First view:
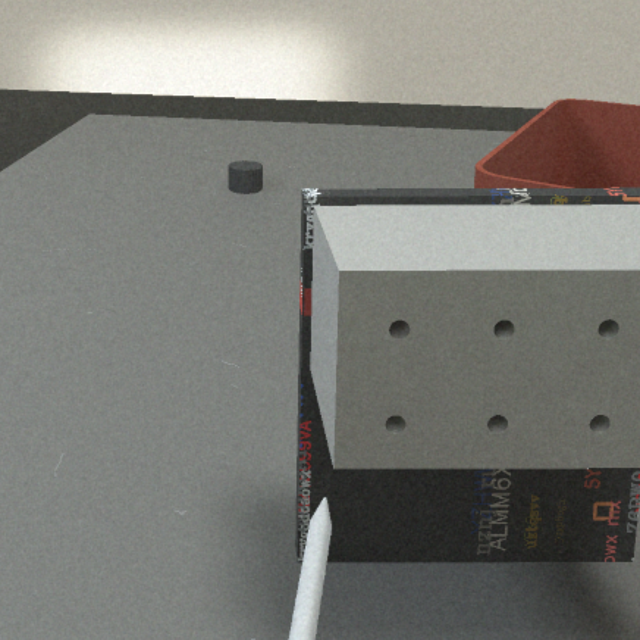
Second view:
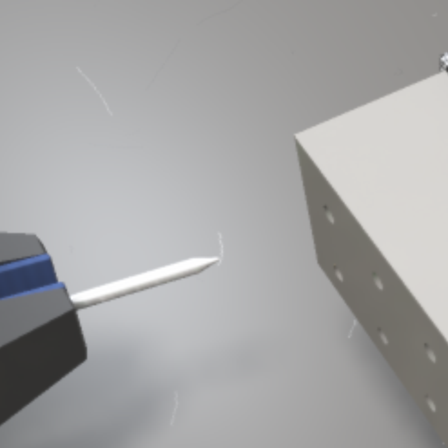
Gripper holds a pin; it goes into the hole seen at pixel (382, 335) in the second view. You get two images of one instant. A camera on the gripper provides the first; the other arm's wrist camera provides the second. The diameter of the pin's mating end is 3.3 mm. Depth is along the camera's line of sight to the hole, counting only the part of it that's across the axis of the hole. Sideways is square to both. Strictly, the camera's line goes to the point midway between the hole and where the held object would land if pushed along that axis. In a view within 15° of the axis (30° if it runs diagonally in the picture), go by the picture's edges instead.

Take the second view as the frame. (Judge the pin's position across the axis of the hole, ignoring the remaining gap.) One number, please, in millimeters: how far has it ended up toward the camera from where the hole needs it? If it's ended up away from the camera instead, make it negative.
-19 mm
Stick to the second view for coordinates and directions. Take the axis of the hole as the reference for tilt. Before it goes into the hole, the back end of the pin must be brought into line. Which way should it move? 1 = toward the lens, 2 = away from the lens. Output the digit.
1
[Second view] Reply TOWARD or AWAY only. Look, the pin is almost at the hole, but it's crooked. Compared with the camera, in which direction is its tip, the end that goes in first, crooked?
TOWARD
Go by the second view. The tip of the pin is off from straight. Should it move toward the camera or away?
away
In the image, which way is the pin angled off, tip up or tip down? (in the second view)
Tip down
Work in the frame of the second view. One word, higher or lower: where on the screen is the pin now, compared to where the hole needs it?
higher
